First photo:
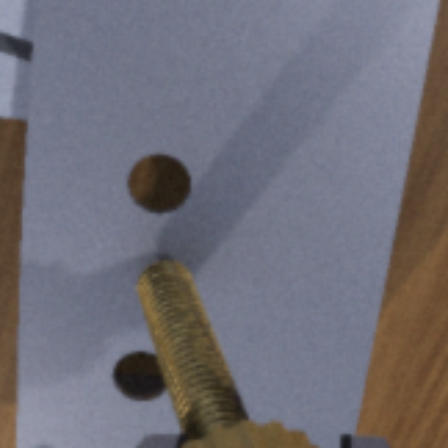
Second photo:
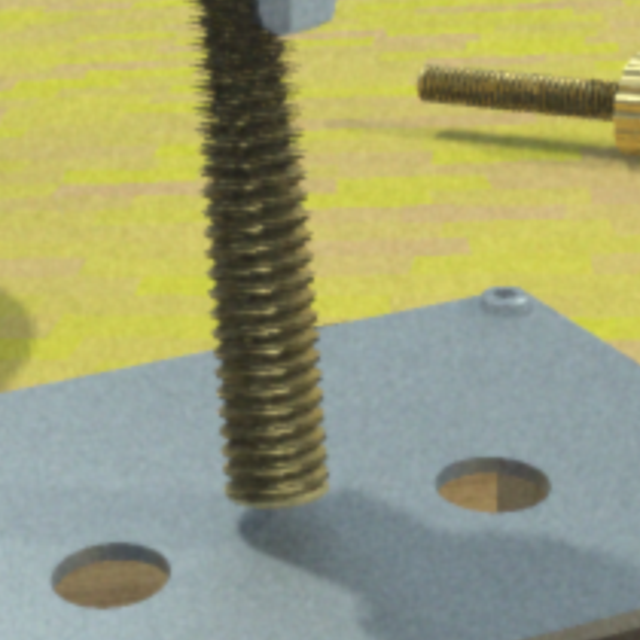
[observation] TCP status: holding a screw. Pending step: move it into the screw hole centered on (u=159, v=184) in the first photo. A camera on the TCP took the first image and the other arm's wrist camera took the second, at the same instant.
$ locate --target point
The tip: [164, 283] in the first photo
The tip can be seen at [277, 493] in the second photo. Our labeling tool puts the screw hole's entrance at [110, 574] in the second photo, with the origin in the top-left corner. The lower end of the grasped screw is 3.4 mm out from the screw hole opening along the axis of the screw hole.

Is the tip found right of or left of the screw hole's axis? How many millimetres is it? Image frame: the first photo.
2.6 mm right

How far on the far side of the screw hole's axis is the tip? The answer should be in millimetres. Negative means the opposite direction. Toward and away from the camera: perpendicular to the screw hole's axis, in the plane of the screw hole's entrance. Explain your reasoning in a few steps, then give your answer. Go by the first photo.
The first photo: tip at [164, 283], screw hole at [159, 184]
The second photo: tip at [277, 493], screw hole at [110, 574]
Let g be the gap along the axis, d the offset away from the first photo's camera, and s the offset to the right in the first photo
s ≈ 2.6 mm
In the first photo it looks 20.4 mm out along the axis: 0.36 g + 0.93 d - 0.02 s = 20.4
In the second photo it looks 6.9 mm out along the axis: 0.85 g + 0.13 d + 0.52 s = 6.9
Solving: g = 3.4 mm, d = 20.7 mm
=> 20.7

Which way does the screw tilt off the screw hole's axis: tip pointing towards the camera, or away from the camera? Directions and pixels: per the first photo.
Towards

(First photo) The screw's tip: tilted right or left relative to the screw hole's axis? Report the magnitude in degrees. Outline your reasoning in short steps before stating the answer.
Tip at [164, 283]
50 mm back along its center line: [217, 431]
If it were straight, that would be at [156, 417]
The difference has a component of 62.0 px right
At about 5.97 px/mm, that's 62.0 / 5.97 = 10.4 mm
Its rear end leans asin(10.4 / 50) = 12° that way, so its tip points left
=> 12° left
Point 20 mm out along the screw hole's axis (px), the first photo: [155, 223]
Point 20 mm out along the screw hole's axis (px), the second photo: [93, 406]
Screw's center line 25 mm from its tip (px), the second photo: [260, 270]
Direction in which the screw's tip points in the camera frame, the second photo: [0.09, 0.97, 0.21]
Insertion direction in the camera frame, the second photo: [0.08, 0.91, 0.41]
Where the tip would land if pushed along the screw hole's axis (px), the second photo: [278, 519]
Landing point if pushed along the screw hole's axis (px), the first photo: [164, 276]
